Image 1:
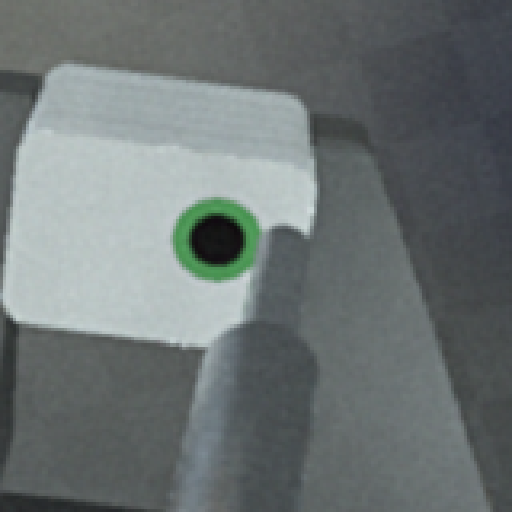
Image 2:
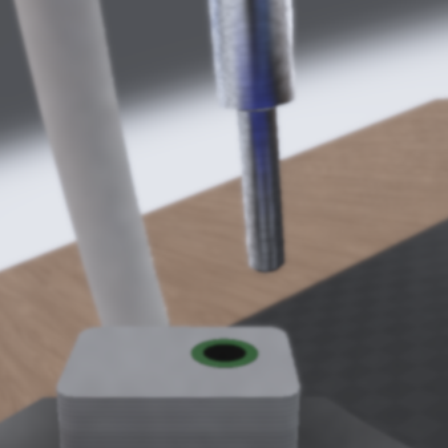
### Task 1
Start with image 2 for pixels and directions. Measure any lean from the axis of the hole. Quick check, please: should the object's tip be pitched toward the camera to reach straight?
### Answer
Yes
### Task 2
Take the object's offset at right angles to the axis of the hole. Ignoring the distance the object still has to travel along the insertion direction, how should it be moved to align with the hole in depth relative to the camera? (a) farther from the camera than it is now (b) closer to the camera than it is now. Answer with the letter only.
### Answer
b
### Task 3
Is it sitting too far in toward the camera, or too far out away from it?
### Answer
Too far out away from it
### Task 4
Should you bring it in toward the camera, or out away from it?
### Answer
In toward the camera
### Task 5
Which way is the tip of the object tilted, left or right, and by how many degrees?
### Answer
Right, 5 degrees
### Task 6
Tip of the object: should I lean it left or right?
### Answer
Left.
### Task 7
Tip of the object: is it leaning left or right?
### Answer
Right.
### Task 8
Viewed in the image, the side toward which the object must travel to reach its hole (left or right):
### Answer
Left
